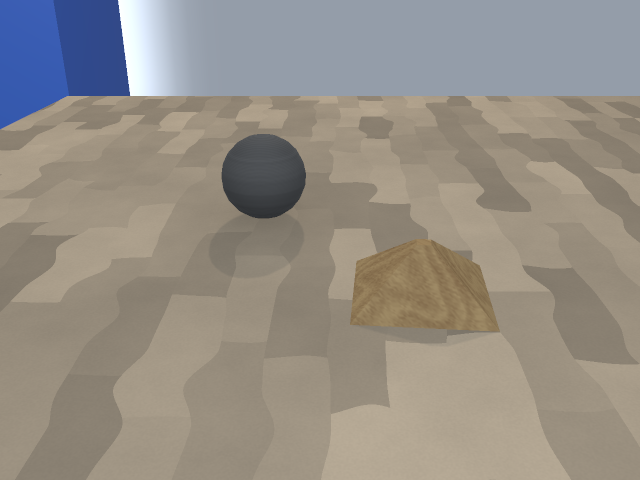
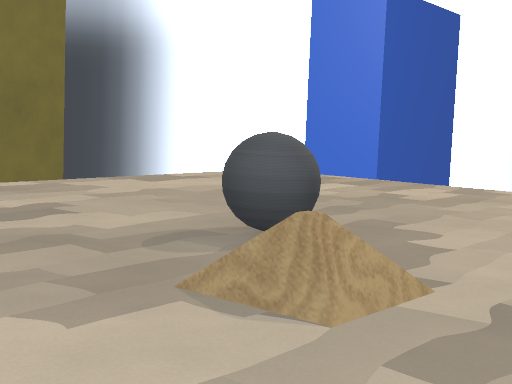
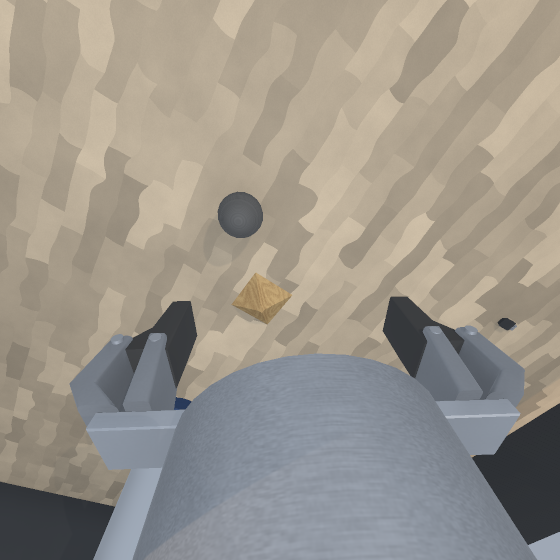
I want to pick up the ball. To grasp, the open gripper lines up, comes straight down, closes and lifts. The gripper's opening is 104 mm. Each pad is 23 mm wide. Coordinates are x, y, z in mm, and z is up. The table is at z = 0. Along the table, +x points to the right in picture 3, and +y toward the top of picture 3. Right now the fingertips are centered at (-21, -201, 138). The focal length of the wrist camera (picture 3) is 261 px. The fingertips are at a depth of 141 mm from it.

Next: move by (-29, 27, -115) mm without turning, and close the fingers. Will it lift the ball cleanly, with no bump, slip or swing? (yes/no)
yes

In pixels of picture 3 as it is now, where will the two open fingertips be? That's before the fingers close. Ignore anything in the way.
(189, 216) and (308, 215)

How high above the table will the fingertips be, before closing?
24 mm
